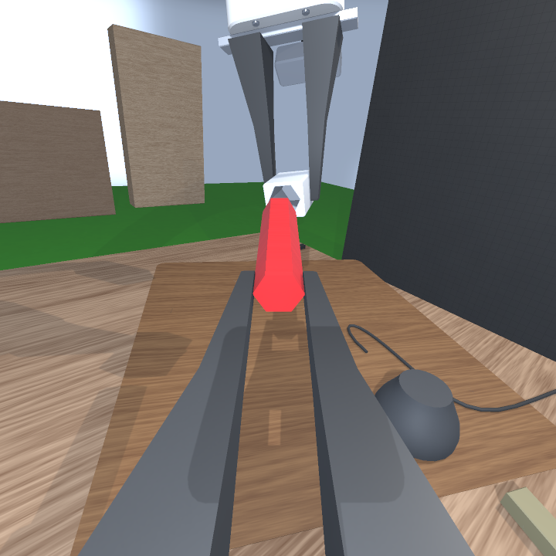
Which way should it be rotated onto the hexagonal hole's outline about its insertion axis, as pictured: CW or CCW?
CCW

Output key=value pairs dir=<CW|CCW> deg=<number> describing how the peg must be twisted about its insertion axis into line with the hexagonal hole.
dir=CCW deg=9

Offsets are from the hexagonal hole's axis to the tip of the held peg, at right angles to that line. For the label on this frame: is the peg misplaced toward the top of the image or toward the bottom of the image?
Bottom

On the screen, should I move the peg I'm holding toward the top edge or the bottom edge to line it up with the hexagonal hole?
top

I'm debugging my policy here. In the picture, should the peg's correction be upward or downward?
Upward

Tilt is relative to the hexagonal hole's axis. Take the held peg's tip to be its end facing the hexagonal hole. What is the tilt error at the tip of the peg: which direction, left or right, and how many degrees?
Left, 14°

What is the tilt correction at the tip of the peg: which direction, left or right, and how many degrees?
Right, 14°

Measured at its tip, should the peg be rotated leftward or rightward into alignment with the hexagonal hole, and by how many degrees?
Rightward, 14°

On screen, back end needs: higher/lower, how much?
Higher, 5°

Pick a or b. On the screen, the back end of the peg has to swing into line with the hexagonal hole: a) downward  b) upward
b

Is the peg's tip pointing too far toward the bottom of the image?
No
